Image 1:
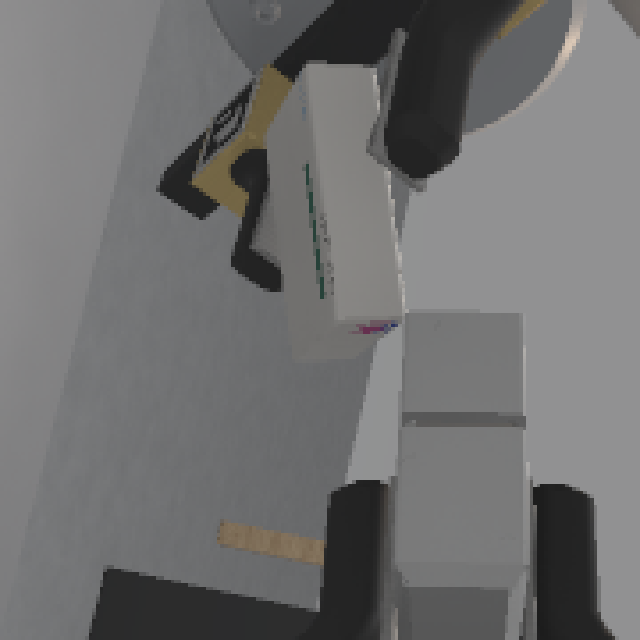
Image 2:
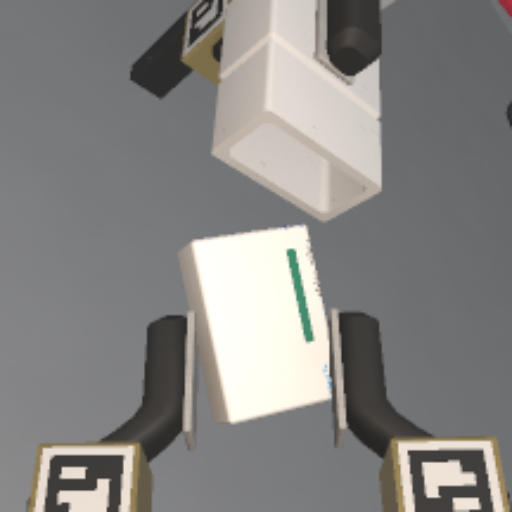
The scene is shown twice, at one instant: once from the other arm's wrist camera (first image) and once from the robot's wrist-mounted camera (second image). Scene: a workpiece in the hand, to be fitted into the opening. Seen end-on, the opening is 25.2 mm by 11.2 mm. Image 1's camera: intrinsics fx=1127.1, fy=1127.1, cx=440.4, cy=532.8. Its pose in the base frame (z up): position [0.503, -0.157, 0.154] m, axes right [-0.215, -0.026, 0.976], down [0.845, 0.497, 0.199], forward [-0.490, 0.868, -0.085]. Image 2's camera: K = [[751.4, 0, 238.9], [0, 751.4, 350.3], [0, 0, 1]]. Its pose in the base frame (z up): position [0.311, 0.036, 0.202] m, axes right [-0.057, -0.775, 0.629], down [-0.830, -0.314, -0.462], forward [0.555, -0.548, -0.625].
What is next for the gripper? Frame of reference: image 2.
Tilt the workpiece's back end 15 degrees left and 26 degrees towards the camera, pivoting on its leading end. Twist it 21 degrees clockwise, as seen from its back end. Shift the workpiece 9.7 mm right and 12.8 mm towards the camera. Then push it straight in.
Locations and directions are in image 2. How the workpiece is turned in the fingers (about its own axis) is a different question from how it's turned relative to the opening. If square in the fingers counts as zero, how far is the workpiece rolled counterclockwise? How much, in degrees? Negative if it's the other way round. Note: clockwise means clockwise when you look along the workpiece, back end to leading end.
-24
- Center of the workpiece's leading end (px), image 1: (346, 342)
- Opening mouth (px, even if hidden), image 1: (463, 383)
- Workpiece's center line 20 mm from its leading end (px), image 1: (328, 198)
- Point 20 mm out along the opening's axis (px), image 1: (465, 272)
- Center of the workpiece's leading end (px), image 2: (241, 237)
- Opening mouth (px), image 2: (298, 171)
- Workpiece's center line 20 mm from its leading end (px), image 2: (263, 339)
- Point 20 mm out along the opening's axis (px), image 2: (294, 267)
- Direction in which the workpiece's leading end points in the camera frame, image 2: [-0.21, -0.98, 0.00]
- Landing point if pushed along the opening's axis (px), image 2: (243, 211)
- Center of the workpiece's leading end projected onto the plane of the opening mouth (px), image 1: (344, 376)
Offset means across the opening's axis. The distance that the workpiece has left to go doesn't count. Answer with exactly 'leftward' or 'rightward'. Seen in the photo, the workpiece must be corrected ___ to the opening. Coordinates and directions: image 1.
rightward
